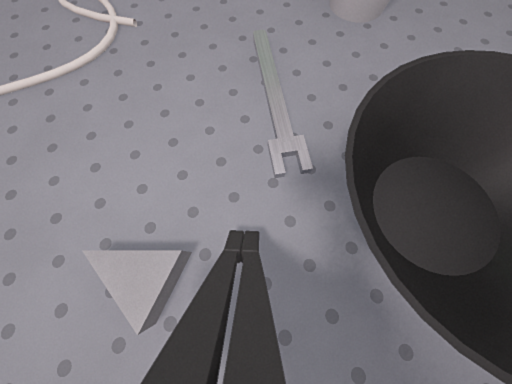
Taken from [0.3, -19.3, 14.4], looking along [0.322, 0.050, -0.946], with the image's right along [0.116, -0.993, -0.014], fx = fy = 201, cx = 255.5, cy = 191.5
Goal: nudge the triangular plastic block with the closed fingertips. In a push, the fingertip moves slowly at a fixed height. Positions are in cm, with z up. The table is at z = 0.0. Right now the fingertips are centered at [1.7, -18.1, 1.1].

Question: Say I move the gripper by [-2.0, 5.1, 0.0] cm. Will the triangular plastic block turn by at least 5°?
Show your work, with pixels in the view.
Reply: The push goes from [244, 236] to [160, 258].
In the view, it goes mostly left.
The center of mass is at [143, 275].
The push's line passes above the center of mass.
Pushing left, above the center of mass, turns it counterclockwise.
Answer: Yes.

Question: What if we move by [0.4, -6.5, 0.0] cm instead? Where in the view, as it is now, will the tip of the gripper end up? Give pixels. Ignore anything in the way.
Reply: [344, 241]

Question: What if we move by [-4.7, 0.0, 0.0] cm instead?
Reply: [233, 319]
